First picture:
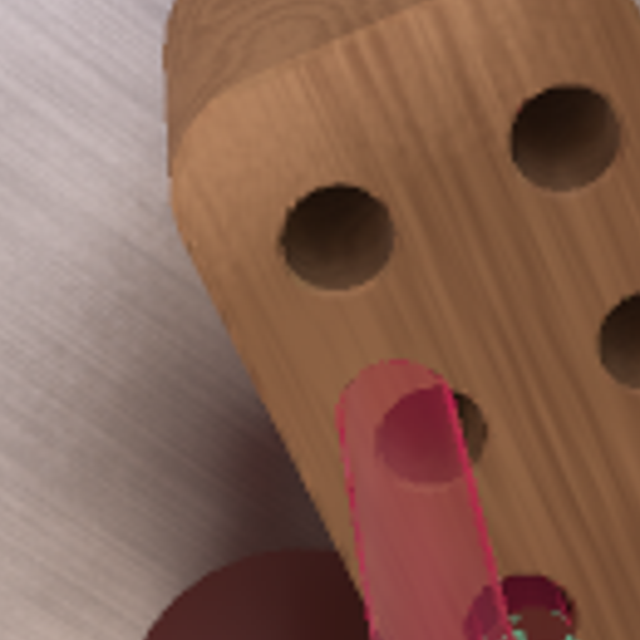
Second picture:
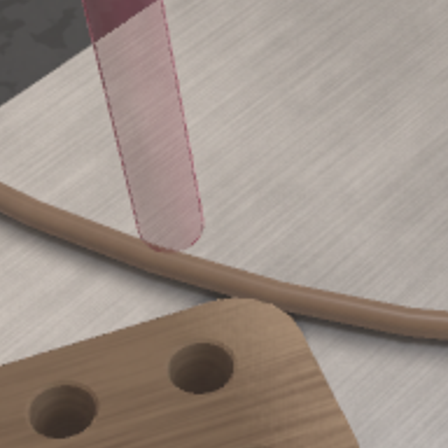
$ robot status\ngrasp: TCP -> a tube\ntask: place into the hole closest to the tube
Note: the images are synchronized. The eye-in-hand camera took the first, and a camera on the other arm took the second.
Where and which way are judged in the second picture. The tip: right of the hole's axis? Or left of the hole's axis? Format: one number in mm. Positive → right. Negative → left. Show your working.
Tip at [172, 231], hole at [200, 365]
Gap along the axis ≈ 30.3 mm
Pushed straight in, it lands at [193, 374]
Its miss has a component of 8.1 px left
Scale that way ≈ 6.58 px/mm
Offset = 8.1 / 6.58 = 1.2 mm
Answer: -1.2
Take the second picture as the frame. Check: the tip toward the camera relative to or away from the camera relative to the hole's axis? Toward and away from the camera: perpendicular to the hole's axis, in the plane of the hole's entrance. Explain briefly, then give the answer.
The second picture: tip at [172, 231], hole at [200, 365]
The first picture: tip at [394, 406], hole at [339, 240]
Let g be the gap along the axis, d the offset away from the second picture's camera, and s the offset to the right in the second picture
s ≈ -1.2 mm
In the second picture it looks 18.3 mm out along the axis: 0.64 g + 0.77 d = 18.3
In the first picture it looks 1.4 mm across the axis (right is positive): -1.0 d + 0.01 s = 1.4
Solving: g = 30.3 mm, d = -1.4 mm
Answer: toward
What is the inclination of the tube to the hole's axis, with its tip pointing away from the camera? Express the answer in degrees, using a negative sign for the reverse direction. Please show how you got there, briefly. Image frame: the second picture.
Tip at [172, 231]
30 mm back along its center line: [132, 46]
If it were straight, that would be at [144, 47]
The difference has a component of 2.9 px away from the camera
At about 5.58 px/mm, that's 2.9 / 5.58 = 0.5 mm
Its rear end leans asin(0.5 / 30) = 1° that way, so its tip points toward the camera
Answer: -1
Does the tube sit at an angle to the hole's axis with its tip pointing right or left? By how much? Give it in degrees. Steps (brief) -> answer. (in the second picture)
Tip at [172, 231]
30 mm back along its center line: [132, 46]
If it were straight, that would be at [144, 47]
The difference has a component of 11.9 px left
At about 8.59 px/mm, that's 11.9 / 8.59 = 1.4 mm
Its rear end leans asin(1.4 / 30) = 3° that way, so its tip points right
Answer: right, 3°
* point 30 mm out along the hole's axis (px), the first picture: [373, 394]
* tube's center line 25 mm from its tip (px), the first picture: [433, 596]
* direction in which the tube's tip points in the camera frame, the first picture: [-0.16, -0.36, 0.92]
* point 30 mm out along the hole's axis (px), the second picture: [180, 224]
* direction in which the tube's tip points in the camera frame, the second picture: [0.05, 0.55, 0.83]
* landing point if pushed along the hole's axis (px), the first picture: [357, 250]
